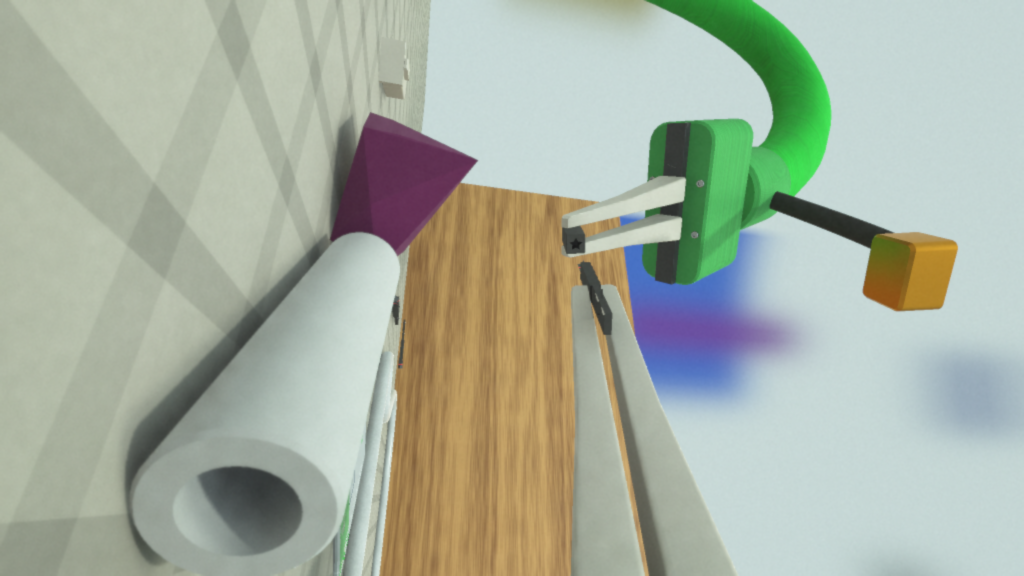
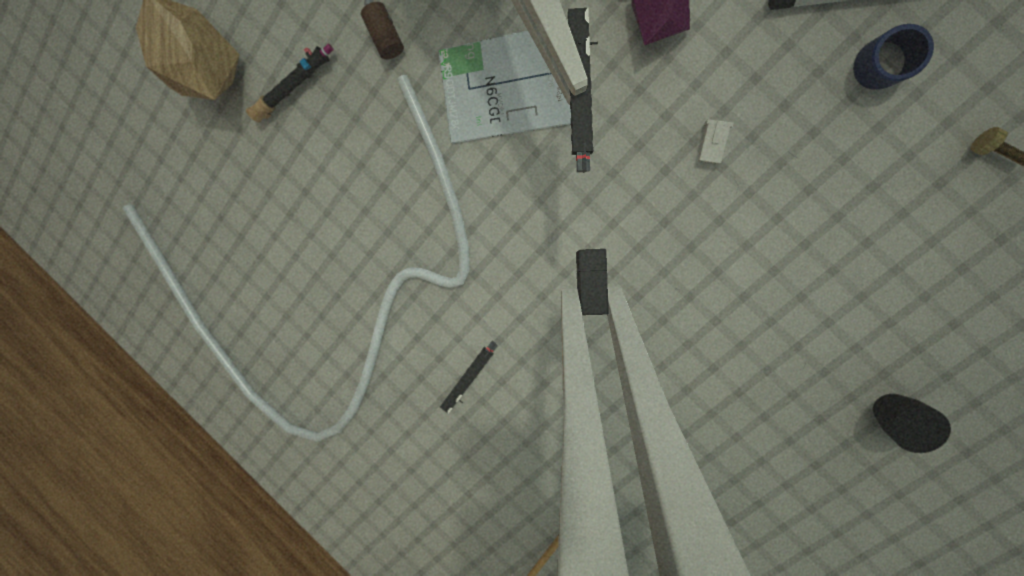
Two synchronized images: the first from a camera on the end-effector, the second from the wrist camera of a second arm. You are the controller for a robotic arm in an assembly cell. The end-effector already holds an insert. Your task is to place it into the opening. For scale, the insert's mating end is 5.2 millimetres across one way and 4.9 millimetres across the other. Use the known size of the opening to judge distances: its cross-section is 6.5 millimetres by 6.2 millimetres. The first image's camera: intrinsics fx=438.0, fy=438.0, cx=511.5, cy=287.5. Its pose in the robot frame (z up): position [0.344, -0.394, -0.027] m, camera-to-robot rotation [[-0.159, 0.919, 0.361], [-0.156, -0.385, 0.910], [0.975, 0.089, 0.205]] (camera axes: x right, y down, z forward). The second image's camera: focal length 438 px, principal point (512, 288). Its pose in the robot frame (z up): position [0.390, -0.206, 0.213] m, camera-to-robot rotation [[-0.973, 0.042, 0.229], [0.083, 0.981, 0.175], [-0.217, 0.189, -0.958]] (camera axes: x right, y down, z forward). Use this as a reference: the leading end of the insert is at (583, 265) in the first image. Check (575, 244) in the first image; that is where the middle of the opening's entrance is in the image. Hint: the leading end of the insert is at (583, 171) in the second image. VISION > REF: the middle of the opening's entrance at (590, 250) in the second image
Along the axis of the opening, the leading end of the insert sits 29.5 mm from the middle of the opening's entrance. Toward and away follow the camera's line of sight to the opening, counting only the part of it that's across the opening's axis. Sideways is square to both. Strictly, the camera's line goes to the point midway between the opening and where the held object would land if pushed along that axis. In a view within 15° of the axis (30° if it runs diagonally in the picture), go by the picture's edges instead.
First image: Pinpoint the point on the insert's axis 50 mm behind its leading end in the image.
(602, 311)

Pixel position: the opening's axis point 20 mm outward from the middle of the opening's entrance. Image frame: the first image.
(580, 255)

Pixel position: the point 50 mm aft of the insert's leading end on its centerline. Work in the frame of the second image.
(578, 37)

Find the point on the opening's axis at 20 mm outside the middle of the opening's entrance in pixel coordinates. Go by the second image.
(589, 196)

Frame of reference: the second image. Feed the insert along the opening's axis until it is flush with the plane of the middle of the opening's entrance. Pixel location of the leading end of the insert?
(585, 250)

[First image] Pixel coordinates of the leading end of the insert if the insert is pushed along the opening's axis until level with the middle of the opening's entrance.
(575, 248)

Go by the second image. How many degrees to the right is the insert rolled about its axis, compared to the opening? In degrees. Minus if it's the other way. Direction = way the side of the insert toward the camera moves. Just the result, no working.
0

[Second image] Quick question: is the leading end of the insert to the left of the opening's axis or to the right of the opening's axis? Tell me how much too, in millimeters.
left, 2 mm

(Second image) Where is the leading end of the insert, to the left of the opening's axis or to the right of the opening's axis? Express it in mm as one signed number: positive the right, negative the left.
-2
